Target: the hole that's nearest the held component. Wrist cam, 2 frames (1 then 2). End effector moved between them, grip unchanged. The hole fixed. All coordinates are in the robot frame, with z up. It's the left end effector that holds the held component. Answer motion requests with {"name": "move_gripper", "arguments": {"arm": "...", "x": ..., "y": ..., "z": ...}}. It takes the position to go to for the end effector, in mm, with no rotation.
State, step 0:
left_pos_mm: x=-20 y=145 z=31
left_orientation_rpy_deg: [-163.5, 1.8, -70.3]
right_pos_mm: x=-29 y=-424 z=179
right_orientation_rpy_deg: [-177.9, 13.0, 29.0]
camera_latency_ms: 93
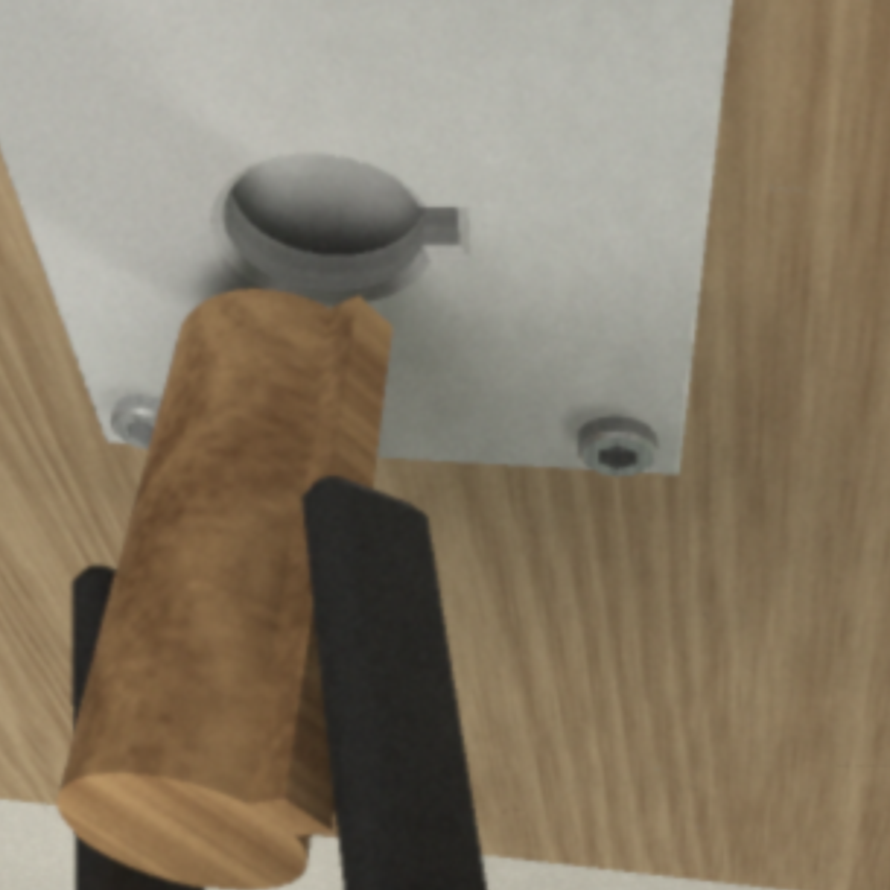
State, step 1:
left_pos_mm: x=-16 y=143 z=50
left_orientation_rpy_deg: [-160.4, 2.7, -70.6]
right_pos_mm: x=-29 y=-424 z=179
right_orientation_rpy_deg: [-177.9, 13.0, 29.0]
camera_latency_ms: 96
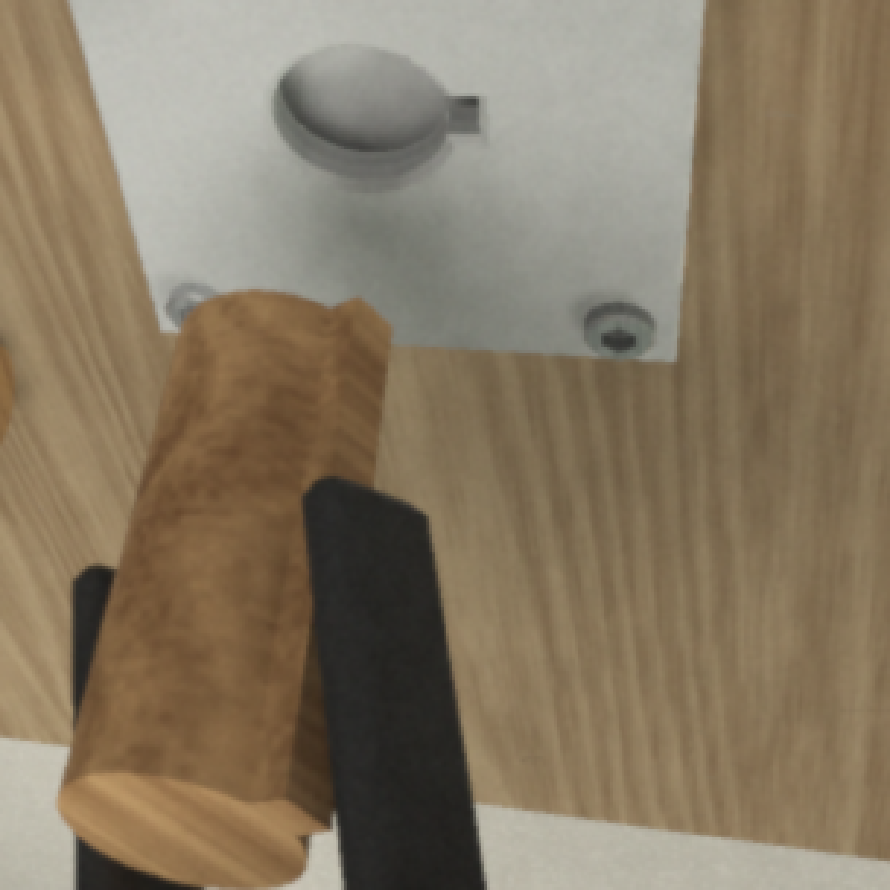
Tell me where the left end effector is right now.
x=-16 y=143 z=50
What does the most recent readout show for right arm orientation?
[-177.9, 13.0, 29.0]
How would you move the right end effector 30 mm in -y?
{"name": "move_gripper", "arguments": {"arm": "right", "x": -29, "y": -454, "z": 179}}
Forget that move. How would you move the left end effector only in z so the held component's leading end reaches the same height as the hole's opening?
{"name": "move_gripper", "arguments": {"arm": "left", "x": -16, "y": 143, "z": 24}}
